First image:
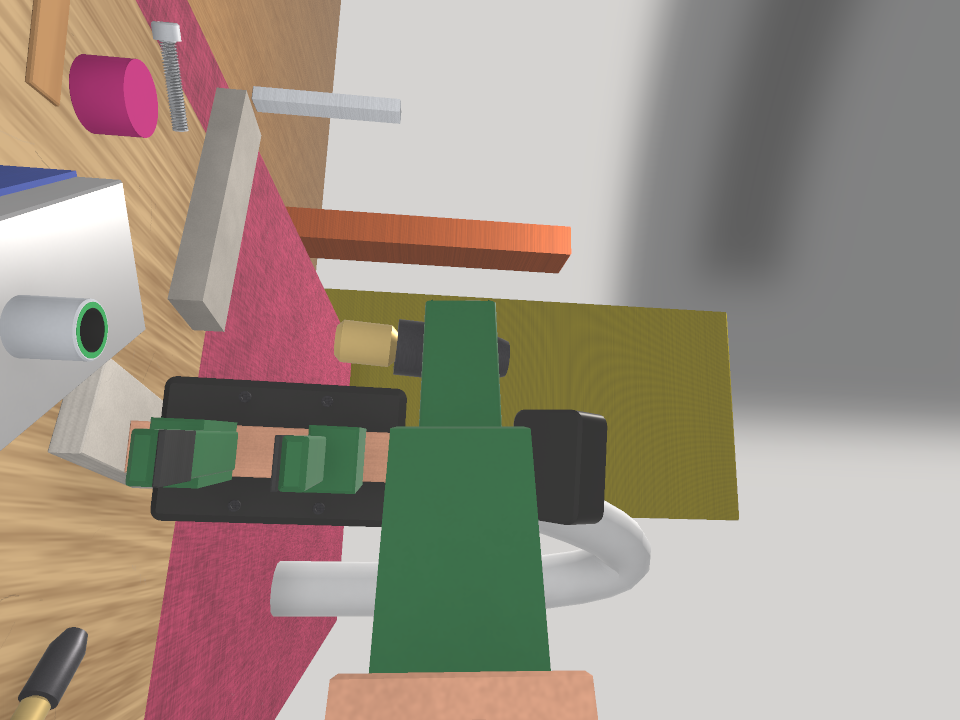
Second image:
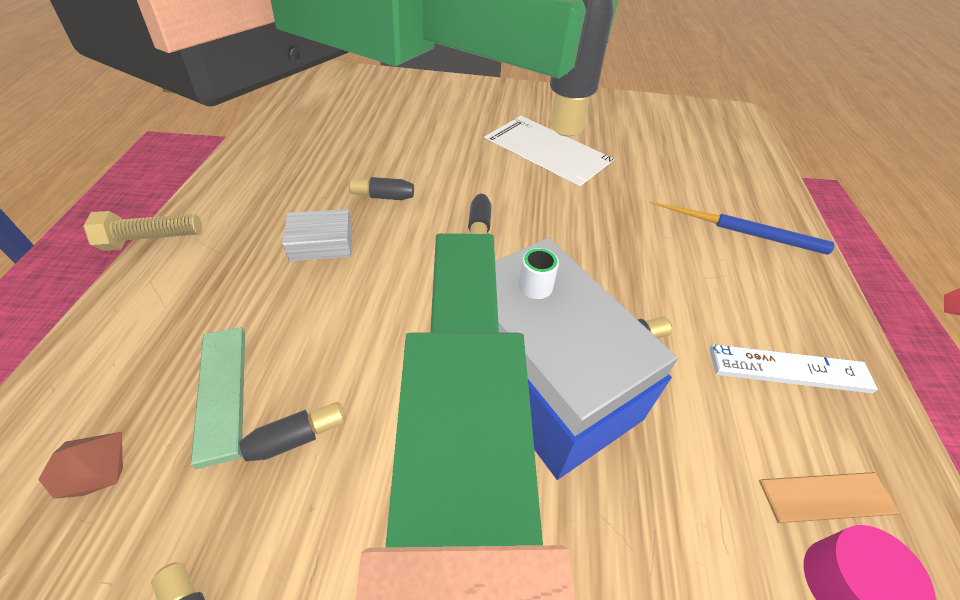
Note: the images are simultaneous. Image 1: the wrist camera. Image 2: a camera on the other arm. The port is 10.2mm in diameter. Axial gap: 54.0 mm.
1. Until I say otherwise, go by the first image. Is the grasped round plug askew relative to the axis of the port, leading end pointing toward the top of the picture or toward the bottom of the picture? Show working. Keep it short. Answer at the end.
Leading end at (335, 340)
30 mm back along its center line: (463, 354)
If it were straight, that would be at (464, 346)
The difference has a component of 7.6 px toward the bottom of the picture
At about 4.19 px/mm, that's 7.6 / 4.19 = 1.8 mm
Its tail end leans asin(1.8 / 30) = 3° that way, so its leading end points toward the top of the picture
Answer: Up
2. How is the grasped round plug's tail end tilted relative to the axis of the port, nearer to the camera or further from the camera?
Further
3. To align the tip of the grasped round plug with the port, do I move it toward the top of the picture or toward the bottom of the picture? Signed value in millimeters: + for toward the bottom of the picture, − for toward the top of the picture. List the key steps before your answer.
Leading end at (335, 340), port at (92, 330)
Gap along the axis ≈ 54.0 mm
Pushed straight in, it lands at (90, 327)
Its miss has a component of 2.7 px toward the top of the picture
Scale that way ≈ 4.45 px/mm
Offset = 2.7 / 4.45 = 0.6 mm
Answer: 0.6
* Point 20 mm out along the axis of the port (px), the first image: (184, 334)
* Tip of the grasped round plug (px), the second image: (566, 129)
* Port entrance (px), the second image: (540, 259)
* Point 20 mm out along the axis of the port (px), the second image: (548, 219)
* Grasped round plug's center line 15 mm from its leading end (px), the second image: (574, 81)
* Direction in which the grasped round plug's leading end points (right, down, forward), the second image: [0.01, 0.59, 0.81]
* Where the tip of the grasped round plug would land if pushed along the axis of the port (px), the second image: (541, 258)
